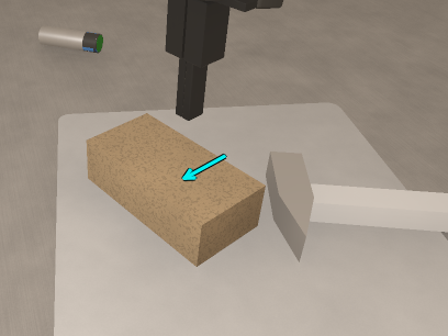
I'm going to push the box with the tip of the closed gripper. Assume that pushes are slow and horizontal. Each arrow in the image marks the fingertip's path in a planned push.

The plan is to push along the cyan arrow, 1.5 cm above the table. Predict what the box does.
It slides along with almost no turn.
